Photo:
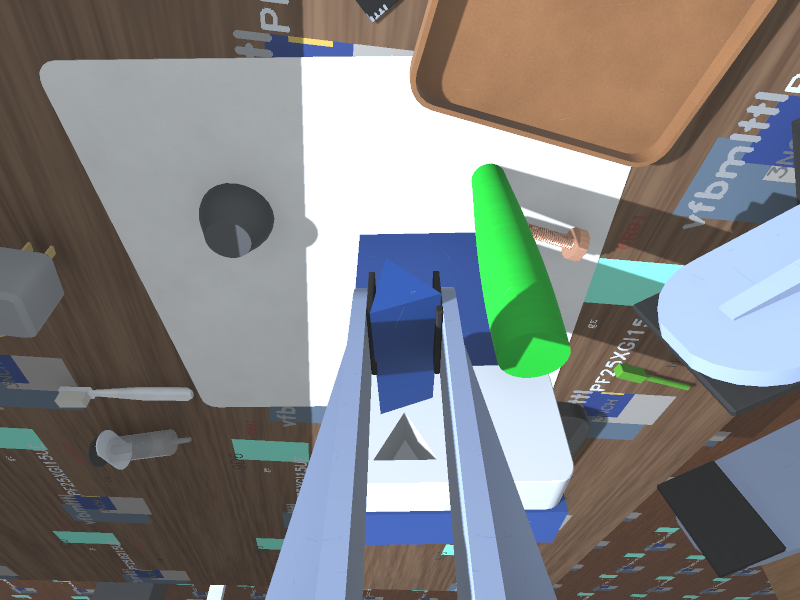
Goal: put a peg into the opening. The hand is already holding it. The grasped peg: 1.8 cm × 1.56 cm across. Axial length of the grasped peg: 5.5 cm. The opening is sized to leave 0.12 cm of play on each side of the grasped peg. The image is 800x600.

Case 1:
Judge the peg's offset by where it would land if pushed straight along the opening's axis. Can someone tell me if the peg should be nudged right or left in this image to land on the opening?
It should be nudged right.
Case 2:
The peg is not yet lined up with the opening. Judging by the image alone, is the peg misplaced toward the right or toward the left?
Toward the left
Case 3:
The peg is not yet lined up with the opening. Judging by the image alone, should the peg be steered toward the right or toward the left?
Toward the right
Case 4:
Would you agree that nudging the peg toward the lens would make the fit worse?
No
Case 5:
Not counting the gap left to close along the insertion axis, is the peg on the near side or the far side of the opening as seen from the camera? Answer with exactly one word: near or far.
far
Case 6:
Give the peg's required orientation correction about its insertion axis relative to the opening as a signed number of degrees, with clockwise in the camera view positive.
18°
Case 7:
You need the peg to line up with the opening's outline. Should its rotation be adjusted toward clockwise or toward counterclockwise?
It should be adjusted toward clockwise.
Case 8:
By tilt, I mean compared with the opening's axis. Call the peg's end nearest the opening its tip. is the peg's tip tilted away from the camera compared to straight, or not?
yes
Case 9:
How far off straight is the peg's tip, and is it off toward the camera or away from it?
8°, away from the camera
